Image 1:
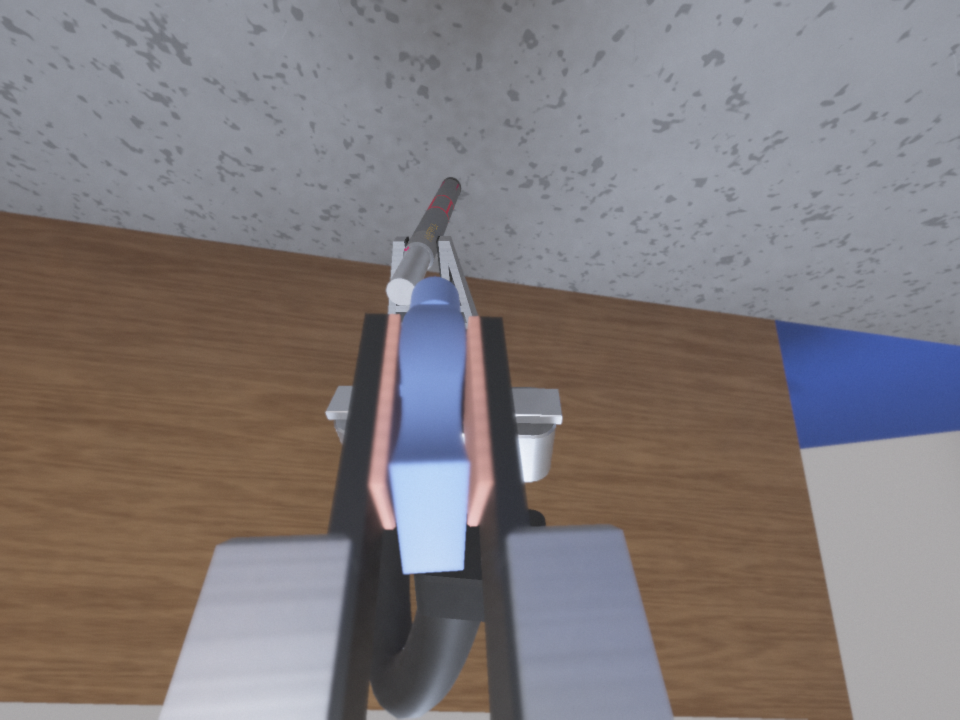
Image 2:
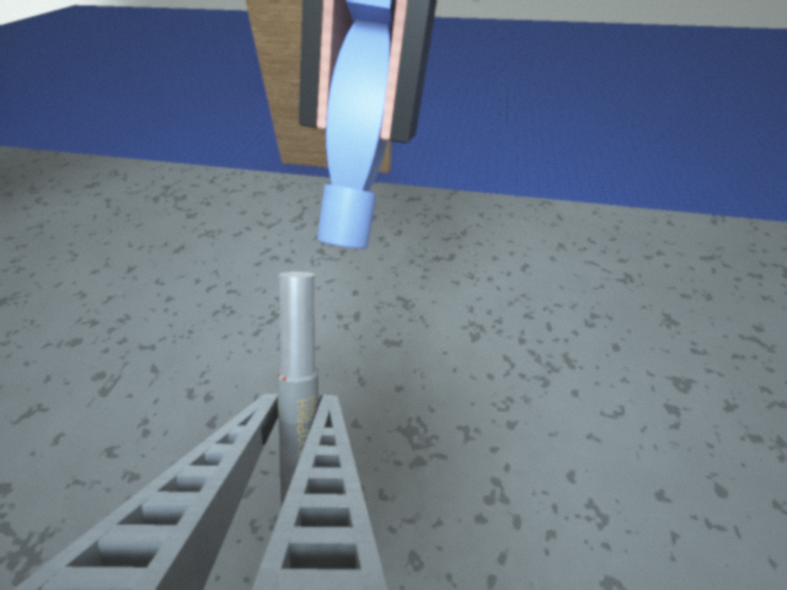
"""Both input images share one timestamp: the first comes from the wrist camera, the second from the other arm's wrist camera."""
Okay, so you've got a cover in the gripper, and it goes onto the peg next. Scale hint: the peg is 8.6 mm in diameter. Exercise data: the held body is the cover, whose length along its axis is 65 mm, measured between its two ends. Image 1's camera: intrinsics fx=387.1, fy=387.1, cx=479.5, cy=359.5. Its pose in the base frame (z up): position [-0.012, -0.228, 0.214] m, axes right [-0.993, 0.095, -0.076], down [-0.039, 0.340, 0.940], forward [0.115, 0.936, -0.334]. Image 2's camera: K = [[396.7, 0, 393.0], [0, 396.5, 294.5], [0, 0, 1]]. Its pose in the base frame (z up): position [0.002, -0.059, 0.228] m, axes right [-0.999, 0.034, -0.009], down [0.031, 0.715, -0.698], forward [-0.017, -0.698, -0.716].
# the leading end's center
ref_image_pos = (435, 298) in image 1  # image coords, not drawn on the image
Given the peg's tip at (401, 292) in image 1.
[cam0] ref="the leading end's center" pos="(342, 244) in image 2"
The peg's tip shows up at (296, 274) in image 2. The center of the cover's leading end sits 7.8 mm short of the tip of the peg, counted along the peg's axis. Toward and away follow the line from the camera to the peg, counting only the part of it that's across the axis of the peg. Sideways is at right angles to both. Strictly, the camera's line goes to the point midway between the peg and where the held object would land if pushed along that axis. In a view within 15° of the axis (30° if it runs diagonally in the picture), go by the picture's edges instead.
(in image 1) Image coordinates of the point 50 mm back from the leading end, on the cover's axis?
(433, 438)
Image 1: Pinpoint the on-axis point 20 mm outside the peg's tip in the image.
(383, 329)
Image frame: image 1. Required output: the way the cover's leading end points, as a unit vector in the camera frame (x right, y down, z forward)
[-0.09, -0.58, 0.81]
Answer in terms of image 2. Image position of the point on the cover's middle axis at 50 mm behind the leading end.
(375, 26)
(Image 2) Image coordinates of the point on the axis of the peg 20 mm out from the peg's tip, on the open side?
(295, 191)
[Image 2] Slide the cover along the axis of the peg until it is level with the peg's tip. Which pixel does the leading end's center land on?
(342, 274)
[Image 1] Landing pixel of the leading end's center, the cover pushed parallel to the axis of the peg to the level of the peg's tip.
(439, 285)
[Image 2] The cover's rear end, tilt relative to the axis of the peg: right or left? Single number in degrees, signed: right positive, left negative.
+8.1
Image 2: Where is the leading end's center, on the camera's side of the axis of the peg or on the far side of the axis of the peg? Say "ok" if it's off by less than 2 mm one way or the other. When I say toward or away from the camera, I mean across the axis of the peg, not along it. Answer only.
ok
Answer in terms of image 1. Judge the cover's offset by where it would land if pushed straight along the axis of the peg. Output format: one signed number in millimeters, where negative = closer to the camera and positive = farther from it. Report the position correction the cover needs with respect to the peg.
6.8
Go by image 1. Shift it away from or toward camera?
Away
